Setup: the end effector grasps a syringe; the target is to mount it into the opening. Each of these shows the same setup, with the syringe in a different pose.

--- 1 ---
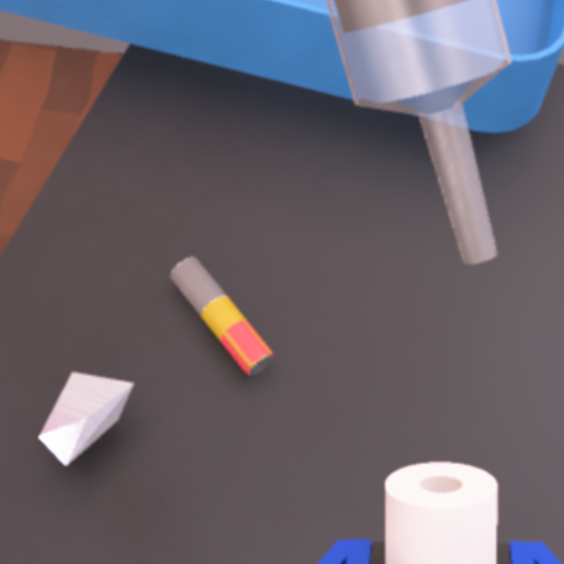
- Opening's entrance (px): (441, 484)
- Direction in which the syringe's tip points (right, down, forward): [0.26, 0.94, 0.21]

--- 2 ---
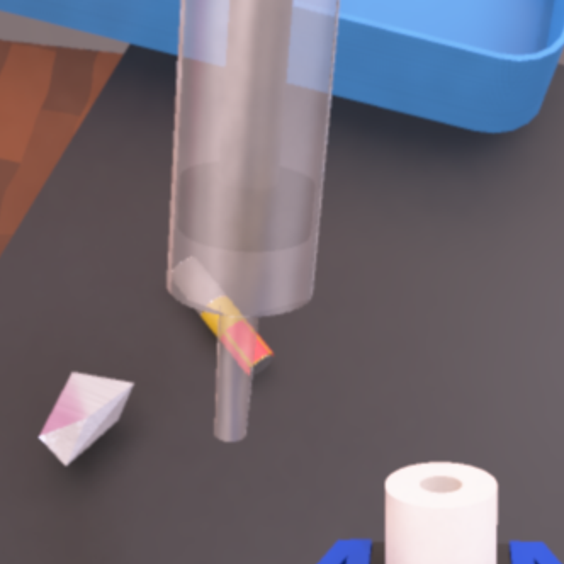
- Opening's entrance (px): (441, 484)
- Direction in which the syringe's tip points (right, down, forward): [-0.12, 0.95, 0.30]

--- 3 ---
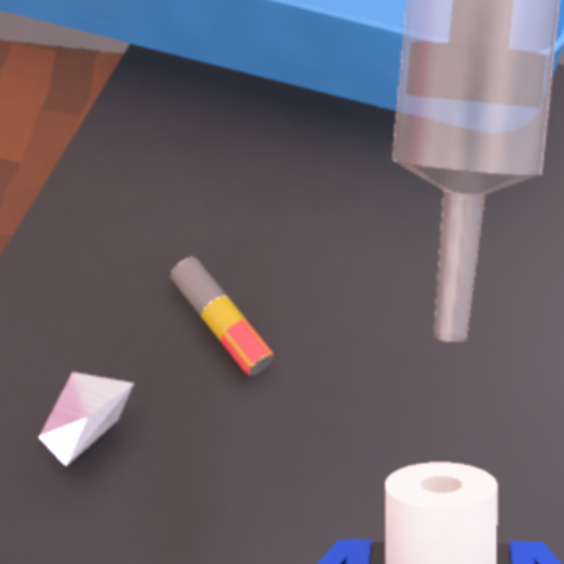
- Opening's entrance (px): (441, 484)
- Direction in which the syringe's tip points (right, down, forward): [-0.09, 0.99, 0.09]
